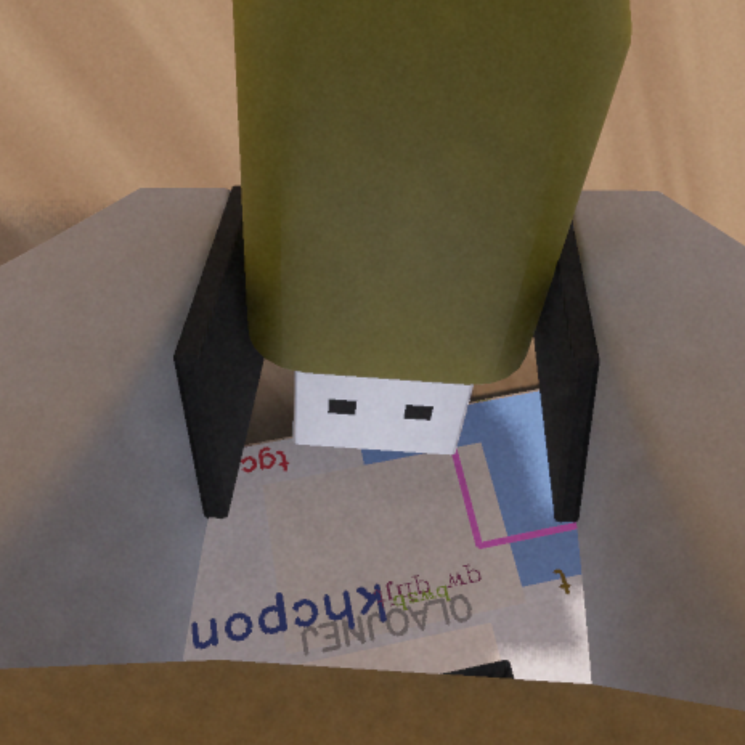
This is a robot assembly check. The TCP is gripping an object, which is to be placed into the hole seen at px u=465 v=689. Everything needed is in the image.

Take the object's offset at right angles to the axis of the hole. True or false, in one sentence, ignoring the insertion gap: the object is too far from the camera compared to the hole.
True, it is too far from the camera.
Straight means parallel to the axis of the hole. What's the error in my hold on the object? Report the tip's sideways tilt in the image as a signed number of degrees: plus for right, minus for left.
-6.8°
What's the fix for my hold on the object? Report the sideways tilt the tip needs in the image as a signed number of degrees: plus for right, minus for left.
6.8°
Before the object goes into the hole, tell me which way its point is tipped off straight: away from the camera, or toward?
Toward
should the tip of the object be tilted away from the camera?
yes
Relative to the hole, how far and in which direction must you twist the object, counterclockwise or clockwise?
Twist it 13.1° counterclockwise.
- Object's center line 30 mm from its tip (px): (418, 117)
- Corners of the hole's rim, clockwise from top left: (411, 680), (509, 658), (519, 698), (420, 721)
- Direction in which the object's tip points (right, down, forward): [-0.11, 0.58, 0.81]
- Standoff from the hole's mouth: 62.3 mm
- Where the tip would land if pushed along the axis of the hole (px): (398, 672)
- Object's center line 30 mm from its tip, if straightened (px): (347, 127)
